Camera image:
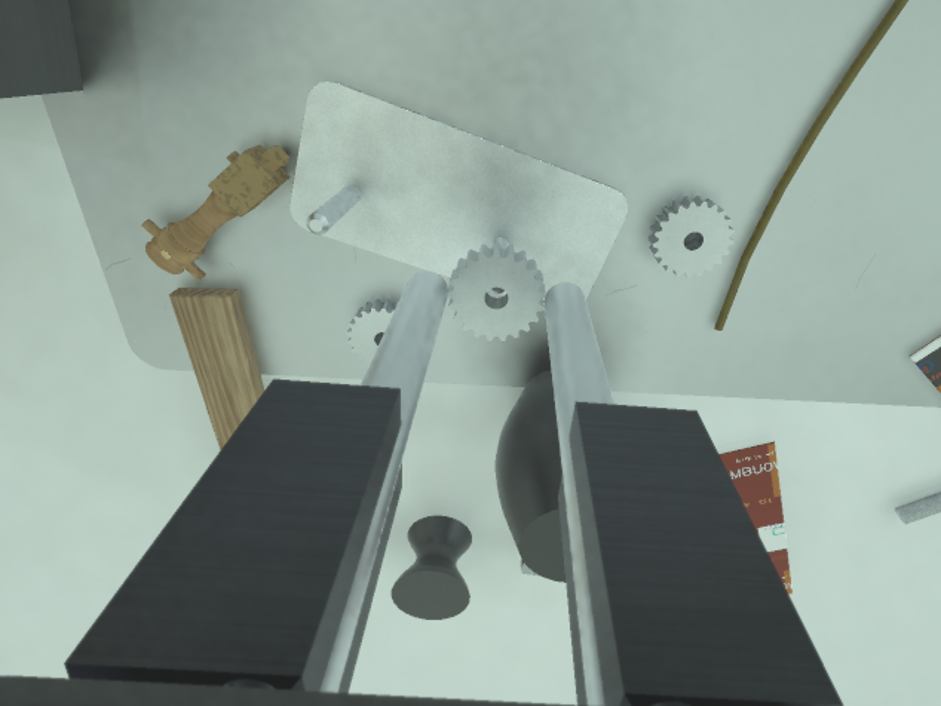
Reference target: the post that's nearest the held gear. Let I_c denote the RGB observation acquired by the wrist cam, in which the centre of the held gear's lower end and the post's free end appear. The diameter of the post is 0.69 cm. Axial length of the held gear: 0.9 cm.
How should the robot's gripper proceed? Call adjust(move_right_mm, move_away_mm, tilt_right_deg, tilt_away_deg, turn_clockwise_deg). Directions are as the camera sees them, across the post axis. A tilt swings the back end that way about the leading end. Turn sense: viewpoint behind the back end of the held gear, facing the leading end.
adjust(0.0, -0.1, 0, 2, 0)
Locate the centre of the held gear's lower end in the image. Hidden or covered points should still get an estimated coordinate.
(497, 287)
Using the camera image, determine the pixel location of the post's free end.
(497, 286)
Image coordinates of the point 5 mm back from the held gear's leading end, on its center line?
(496, 293)
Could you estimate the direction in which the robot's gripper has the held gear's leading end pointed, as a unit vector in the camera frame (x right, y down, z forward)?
[0.00, -0.44, 0.90]
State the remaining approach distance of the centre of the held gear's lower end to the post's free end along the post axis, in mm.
0.6 mm
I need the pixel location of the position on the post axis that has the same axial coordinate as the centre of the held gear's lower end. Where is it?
(497, 287)
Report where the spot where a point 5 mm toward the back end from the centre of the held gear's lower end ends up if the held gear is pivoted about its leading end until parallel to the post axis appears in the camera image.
(496, 294)
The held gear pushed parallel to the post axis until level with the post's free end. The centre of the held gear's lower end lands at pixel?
(497, 286)
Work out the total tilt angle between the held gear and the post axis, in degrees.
2
